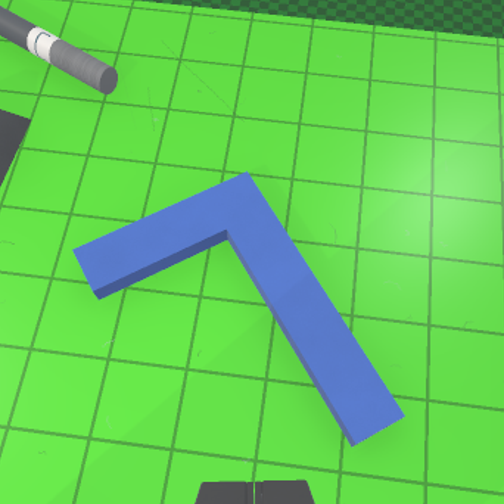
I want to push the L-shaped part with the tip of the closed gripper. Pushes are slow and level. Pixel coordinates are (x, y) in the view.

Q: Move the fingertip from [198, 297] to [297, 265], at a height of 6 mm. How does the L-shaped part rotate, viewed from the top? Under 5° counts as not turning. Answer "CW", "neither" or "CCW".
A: neither

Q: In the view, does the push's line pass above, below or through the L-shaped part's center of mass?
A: Through it

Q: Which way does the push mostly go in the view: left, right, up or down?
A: right
